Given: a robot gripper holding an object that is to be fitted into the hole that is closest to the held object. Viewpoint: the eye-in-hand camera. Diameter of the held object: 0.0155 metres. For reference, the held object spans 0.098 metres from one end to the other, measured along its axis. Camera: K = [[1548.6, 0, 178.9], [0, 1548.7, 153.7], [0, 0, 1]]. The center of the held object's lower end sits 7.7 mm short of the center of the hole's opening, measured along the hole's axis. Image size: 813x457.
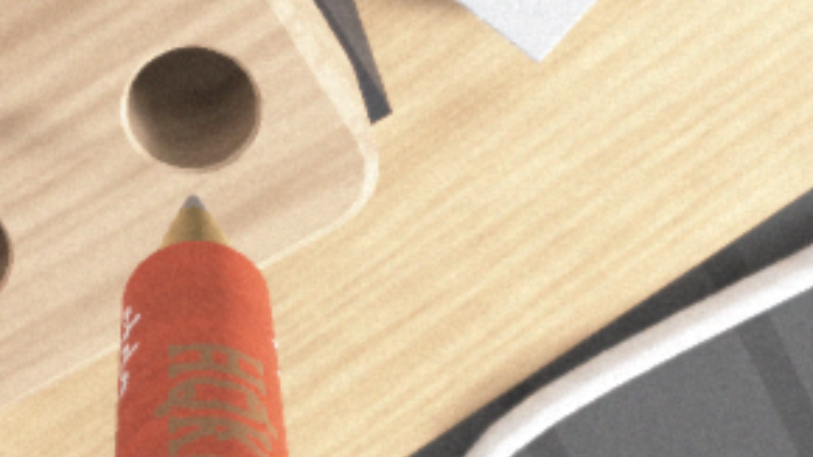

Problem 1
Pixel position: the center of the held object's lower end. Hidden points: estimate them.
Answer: (193, 200)

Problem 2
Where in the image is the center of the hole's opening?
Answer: (191, 110)

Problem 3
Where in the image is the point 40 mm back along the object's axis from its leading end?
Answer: (199, 391)

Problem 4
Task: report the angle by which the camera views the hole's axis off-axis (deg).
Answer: 22°

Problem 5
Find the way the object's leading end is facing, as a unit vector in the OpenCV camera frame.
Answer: [-0.01, -0.43, 0.90]

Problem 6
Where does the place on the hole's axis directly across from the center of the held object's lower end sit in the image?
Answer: (192, 135)

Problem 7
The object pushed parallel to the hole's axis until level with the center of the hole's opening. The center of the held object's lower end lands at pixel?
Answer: (192, 173)

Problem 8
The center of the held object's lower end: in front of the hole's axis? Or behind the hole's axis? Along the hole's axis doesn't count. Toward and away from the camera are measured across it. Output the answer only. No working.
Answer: behind

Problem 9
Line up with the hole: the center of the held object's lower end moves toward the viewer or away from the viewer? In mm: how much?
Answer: toward, 8.4 mm

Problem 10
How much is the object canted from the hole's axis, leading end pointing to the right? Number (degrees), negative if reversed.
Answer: 0

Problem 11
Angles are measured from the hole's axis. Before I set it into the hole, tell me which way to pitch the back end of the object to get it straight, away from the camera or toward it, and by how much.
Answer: Toward the camera by 2°
